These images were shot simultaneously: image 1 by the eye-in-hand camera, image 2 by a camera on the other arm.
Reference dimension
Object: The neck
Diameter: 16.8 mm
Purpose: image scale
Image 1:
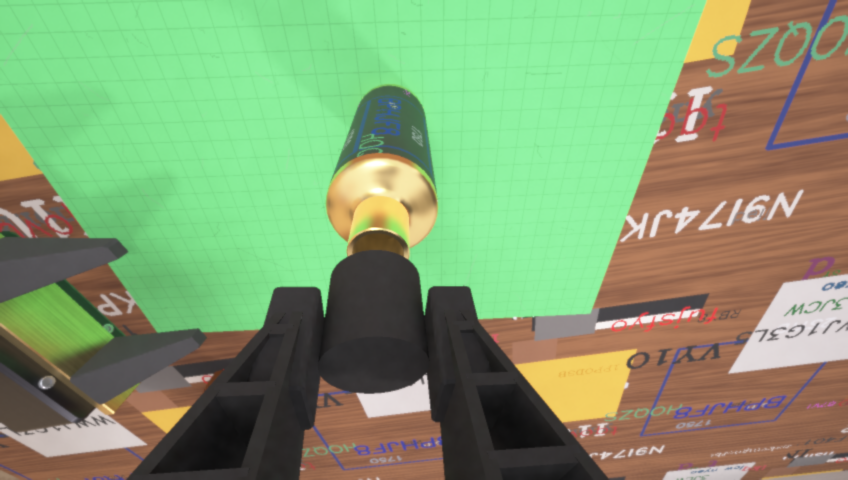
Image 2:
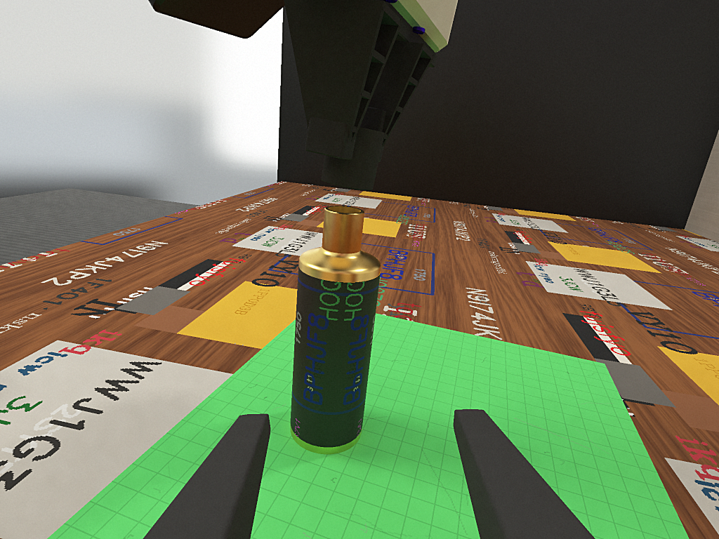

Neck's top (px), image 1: [378, 254]
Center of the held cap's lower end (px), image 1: [375, 281]
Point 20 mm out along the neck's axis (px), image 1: [372, 310]
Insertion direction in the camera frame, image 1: [-0.04, -0.59, 0.80]
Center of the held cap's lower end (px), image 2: [346, 184]
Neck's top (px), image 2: [344, 209]
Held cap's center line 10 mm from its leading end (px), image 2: [351, 159]
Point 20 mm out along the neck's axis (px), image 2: [348, 160]
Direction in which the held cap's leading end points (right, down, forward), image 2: [-0.19, 0.94, 0.29]
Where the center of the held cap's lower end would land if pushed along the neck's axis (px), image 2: [344, 209]
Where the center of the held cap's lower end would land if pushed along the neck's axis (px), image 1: [378, 254]
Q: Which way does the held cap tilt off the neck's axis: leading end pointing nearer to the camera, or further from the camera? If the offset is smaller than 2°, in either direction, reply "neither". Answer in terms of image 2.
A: neither
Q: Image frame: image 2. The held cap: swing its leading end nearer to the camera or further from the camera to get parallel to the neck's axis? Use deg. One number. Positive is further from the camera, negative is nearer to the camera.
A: 1
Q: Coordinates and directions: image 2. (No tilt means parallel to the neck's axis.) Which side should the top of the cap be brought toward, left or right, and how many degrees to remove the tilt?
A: Left, 6°
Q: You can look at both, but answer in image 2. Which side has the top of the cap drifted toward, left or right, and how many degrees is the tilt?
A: Right, 6°
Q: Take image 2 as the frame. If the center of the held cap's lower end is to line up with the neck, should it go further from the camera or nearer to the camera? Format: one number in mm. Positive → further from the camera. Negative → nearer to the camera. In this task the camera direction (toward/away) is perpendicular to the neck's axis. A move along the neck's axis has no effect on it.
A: 0
